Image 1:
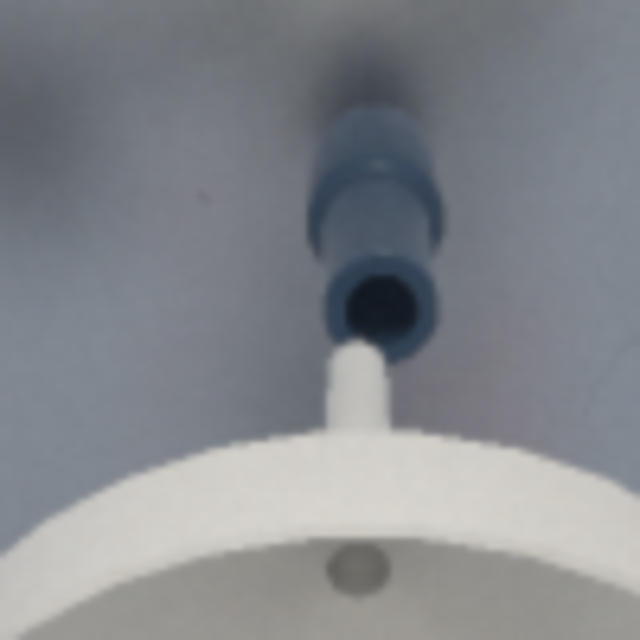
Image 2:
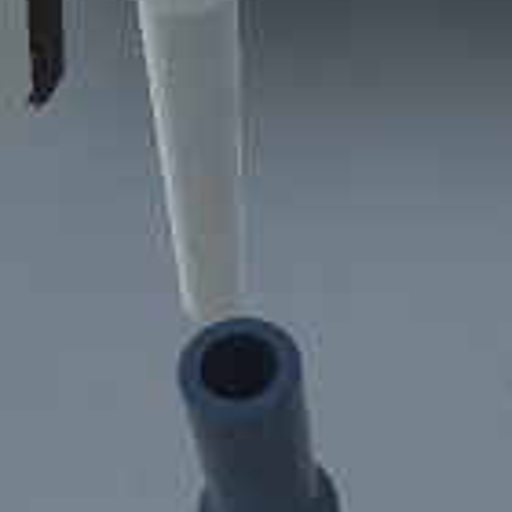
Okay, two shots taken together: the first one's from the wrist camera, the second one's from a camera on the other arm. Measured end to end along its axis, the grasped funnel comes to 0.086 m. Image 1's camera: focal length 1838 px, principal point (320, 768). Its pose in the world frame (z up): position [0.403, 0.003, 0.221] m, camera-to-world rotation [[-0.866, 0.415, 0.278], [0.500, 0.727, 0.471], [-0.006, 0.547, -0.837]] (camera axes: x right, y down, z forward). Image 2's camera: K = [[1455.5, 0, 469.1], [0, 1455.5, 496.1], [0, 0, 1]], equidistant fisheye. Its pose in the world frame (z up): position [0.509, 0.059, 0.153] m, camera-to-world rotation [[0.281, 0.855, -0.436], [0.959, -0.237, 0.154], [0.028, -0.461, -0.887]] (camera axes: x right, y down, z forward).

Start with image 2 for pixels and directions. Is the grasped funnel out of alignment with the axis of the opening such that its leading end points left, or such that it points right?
left
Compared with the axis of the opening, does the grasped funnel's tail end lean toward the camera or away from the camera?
toward
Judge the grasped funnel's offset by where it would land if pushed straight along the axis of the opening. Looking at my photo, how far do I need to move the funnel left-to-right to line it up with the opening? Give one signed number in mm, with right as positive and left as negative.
+0.9 mm
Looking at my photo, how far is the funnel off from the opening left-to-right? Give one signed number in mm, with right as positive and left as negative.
-0.9 mm
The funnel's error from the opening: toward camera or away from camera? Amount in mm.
Toward camera, 2.6 mm.
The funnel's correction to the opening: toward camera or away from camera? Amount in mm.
Away from camera, 2.6 mm.
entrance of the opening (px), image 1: (381, 310)
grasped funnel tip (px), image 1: (357, 368)
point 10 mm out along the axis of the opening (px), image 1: (383, 344)
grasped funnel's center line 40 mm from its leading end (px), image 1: (358, 583)
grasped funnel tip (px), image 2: (214, 296)
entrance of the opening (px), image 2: (238, 366)
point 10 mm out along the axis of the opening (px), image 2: (227, 307)
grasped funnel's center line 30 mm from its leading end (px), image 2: (193, 60)
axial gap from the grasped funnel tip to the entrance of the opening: 15.6 mm
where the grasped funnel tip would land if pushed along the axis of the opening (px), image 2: (233, 390)
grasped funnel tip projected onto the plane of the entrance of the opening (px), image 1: (355, 314)
